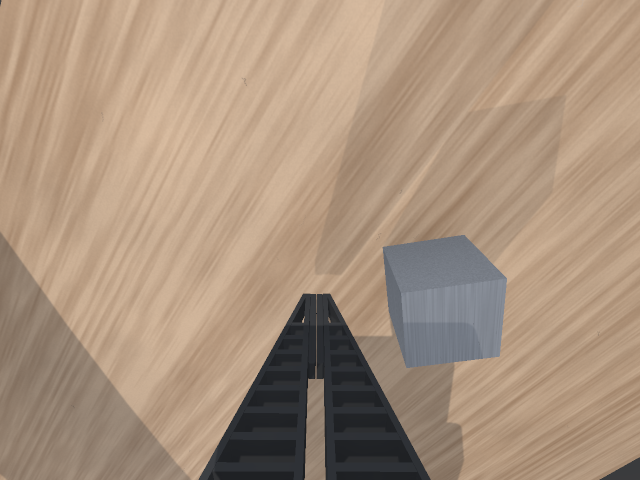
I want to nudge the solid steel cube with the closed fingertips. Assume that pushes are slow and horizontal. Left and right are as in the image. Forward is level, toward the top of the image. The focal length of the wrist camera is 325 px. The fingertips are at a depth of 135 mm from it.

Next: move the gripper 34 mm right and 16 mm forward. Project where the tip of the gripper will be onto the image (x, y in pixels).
(402, 266)

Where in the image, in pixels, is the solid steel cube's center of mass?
(436, 297)

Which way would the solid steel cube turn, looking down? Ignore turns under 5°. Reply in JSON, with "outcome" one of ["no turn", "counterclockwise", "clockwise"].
{"outcome": "clockwise"}

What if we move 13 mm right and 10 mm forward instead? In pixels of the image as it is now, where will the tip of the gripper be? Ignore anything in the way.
(348, 281)

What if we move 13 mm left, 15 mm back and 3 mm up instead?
(287, 333)

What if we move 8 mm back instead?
(316, 315)

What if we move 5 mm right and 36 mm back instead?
(326, 365)
